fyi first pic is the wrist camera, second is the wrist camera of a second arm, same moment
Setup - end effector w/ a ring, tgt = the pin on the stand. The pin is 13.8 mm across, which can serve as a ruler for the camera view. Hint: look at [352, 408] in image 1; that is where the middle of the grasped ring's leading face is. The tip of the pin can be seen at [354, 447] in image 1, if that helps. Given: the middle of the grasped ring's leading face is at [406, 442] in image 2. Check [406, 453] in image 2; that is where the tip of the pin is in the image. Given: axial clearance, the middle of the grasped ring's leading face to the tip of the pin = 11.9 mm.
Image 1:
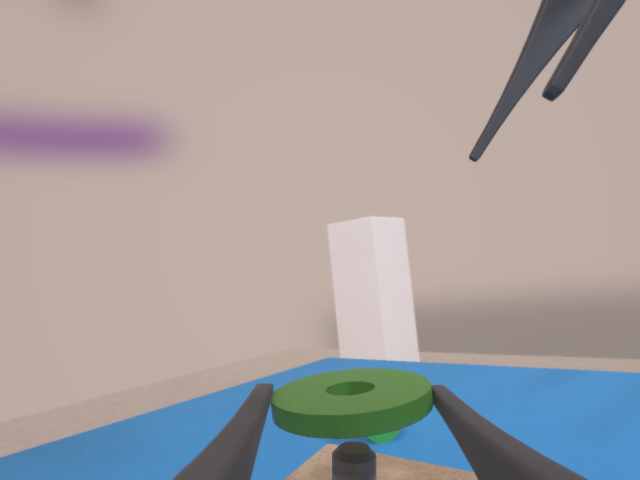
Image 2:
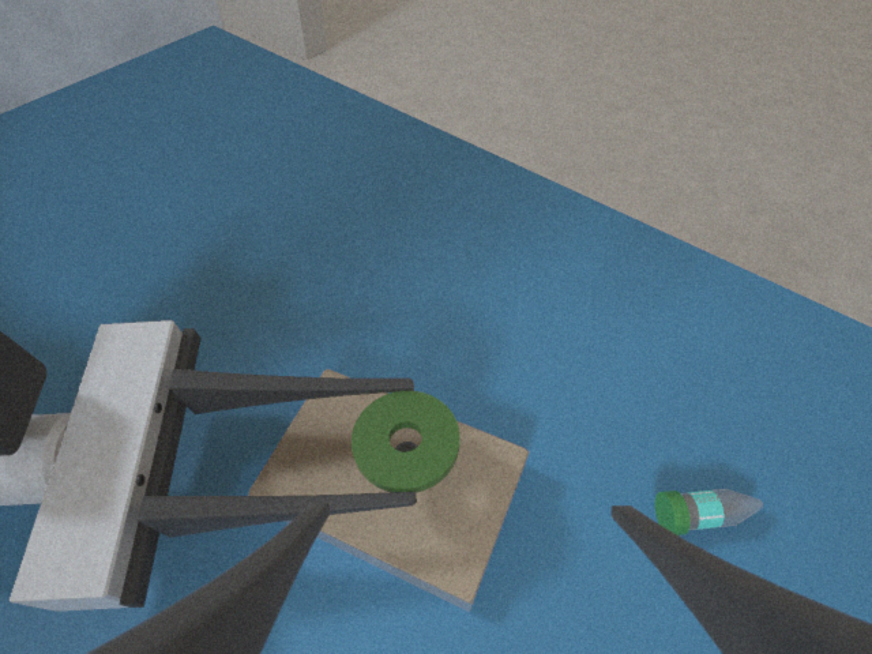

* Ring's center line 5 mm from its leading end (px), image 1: [350, 392]
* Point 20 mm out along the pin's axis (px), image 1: [354, 383]
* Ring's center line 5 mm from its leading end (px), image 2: [405, 437]
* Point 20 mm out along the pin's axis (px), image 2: [403, 437]
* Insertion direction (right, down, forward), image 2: [0.03, 0.54, 0.84]
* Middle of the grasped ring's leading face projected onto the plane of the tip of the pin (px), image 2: [408, 452]
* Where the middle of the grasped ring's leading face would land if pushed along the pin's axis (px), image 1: [352, 446]
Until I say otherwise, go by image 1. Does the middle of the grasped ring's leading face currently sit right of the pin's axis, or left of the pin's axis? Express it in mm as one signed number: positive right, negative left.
-0.6
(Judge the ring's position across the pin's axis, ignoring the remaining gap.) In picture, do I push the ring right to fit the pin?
Yes
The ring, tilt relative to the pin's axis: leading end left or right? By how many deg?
6° right
